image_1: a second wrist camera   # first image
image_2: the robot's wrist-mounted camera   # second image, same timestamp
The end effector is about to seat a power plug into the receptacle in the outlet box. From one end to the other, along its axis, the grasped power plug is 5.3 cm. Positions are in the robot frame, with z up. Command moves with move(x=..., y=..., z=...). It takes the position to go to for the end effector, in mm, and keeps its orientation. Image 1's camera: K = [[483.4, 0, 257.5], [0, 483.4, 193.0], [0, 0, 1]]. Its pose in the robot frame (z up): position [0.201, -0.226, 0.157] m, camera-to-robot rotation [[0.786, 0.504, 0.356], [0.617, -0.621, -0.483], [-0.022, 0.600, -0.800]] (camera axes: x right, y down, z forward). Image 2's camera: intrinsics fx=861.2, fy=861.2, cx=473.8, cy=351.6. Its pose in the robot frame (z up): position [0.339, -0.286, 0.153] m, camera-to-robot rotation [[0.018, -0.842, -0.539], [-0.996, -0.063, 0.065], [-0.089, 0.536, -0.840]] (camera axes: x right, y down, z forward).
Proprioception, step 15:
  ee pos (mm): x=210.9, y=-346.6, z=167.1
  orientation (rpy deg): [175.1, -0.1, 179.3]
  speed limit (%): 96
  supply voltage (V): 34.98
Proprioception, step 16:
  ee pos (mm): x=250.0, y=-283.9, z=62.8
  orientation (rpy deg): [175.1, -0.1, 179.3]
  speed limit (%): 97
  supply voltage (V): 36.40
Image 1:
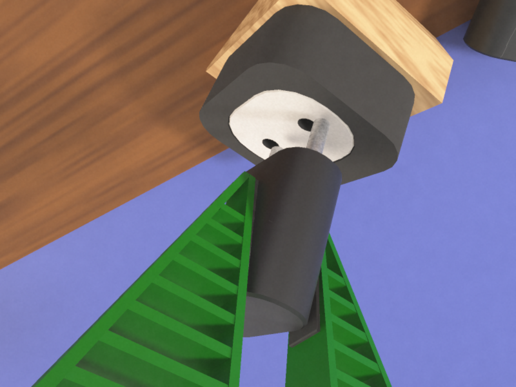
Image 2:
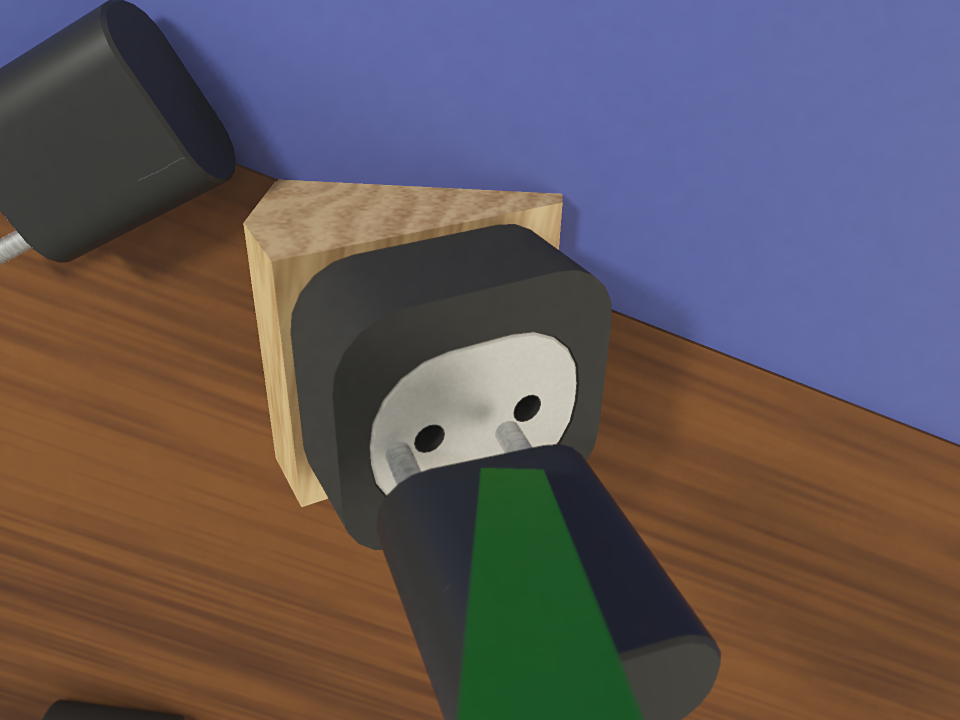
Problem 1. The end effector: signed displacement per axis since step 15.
x=39.1, y=62.7, z=-104.3
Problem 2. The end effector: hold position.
move(x=250.0, y=-283.9, z=62.8)
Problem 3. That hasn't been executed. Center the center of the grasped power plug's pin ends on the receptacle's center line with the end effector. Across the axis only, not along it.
move(x=249.5, y=-289.4, z=59.2)
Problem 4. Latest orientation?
[175.1, -0.1, 179.3]
